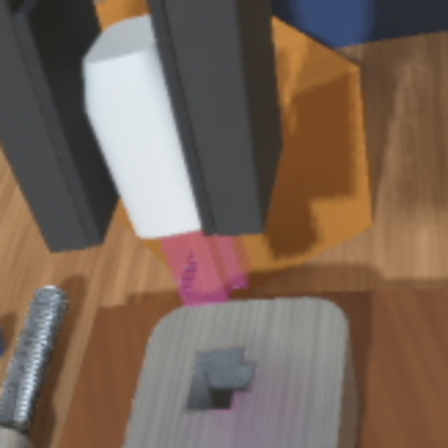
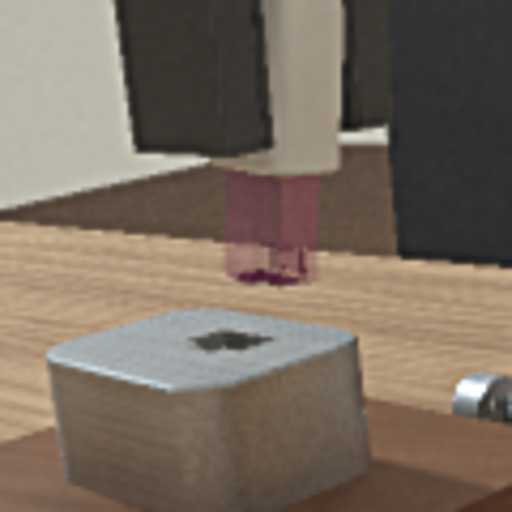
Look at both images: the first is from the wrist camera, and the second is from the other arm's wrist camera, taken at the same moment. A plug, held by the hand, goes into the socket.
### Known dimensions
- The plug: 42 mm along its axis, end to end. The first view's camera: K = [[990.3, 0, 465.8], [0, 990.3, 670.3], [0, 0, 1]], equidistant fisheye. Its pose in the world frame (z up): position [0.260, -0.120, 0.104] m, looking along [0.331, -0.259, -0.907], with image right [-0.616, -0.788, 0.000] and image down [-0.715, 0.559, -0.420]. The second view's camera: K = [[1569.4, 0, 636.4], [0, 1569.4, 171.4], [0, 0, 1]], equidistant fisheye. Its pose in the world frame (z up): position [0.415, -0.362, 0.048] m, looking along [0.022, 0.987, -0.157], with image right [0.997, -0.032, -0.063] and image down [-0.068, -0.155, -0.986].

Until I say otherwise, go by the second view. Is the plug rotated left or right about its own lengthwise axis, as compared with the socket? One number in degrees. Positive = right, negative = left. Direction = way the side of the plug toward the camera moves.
0
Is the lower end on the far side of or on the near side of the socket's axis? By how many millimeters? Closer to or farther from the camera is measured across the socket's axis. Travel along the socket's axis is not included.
9 mm to the near side
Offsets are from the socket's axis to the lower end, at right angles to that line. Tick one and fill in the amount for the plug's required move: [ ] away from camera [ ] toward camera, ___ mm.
Away from camera, 9 mm
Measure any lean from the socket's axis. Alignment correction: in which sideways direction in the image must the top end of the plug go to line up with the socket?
Left
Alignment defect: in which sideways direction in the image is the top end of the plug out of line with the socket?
Right
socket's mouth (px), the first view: (213, 379)
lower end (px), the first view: (214, 282)
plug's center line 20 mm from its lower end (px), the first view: (175, 173)
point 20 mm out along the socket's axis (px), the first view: (184, 284)
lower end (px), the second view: (270, 278)
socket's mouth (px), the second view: (231, 340)
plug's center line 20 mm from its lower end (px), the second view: (273, 130)
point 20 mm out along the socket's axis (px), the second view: (215, 201)
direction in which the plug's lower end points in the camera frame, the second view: [-0.05, 0.99, 0.12]
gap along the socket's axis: 10 mm
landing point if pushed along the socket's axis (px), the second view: (278, 350)
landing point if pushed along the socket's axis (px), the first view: (226, 328)
